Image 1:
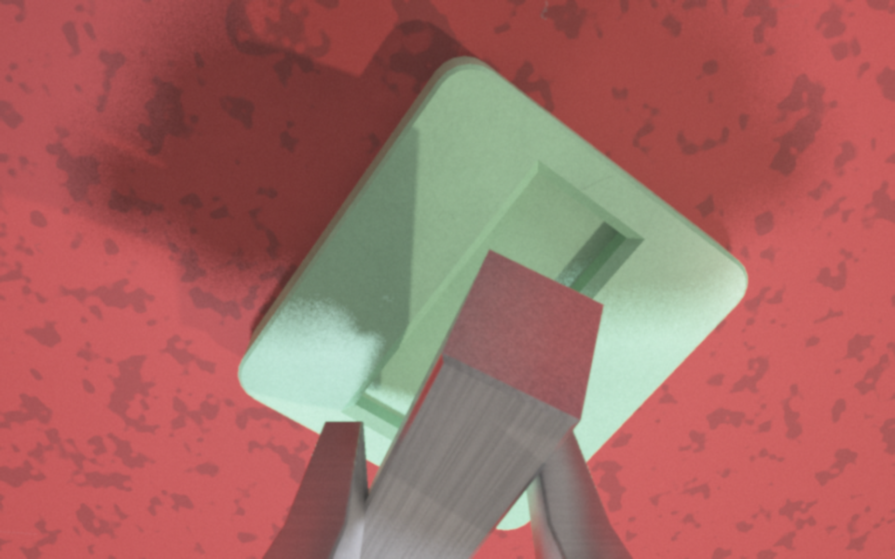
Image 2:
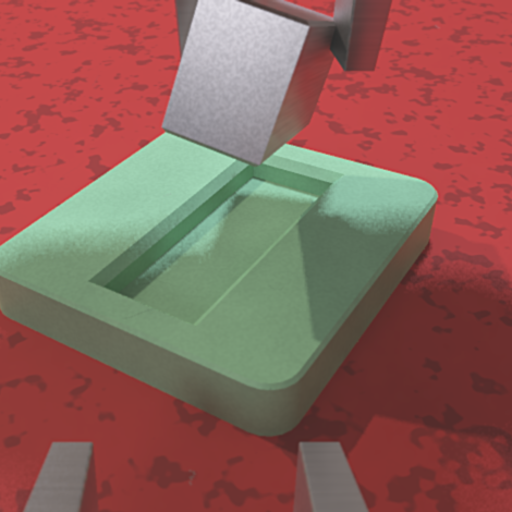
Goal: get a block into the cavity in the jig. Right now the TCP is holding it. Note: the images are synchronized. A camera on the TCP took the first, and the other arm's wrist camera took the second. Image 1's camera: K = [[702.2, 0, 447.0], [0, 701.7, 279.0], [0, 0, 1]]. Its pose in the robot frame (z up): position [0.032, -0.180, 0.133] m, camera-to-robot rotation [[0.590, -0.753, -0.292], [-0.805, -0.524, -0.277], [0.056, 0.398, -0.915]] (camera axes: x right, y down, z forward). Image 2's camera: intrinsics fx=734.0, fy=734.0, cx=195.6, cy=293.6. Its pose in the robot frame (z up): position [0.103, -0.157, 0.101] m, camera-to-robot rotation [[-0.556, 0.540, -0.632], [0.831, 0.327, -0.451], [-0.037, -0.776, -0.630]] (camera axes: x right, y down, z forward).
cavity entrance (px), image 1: (486, 329)
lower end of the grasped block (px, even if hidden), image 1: (476, 392)
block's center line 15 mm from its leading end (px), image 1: (450, 462)
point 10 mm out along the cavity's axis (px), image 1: (492, 354)
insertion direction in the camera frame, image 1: [-0.06, -0.40, 0.92]
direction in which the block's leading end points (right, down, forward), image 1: [0.29, -0.57, 0.77]
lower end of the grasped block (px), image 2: (246, 128)
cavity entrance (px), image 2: (227, 223)
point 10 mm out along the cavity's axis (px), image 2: (227, 182)
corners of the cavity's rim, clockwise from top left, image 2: (101, 279), (253, 153), (333, 175), (192, 316)
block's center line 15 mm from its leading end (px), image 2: (272, 53)
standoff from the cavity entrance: 22 mm
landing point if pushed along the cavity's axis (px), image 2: (245, 221)
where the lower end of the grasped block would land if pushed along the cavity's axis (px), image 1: (466, 329)
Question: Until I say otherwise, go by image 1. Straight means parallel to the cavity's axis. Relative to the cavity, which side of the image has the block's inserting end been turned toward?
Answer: Right
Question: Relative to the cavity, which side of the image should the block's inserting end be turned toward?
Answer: Left
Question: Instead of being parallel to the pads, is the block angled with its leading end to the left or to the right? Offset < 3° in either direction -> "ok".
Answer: right
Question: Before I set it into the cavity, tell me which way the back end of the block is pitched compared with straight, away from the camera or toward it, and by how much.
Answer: Away from the camera by 9°
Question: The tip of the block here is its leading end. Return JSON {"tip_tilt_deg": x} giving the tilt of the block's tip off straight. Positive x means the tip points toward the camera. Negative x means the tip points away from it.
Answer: {"tip_tilt_deg": 9}
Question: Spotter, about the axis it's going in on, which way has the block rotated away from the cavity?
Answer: Counterclockwise
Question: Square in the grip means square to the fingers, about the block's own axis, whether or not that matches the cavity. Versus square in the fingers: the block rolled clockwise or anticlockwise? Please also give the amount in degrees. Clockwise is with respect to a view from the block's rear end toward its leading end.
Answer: 20° clockwise
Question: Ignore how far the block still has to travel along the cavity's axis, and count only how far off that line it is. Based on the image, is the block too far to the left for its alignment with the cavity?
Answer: Yes
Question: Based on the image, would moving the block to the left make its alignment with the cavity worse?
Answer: Yes
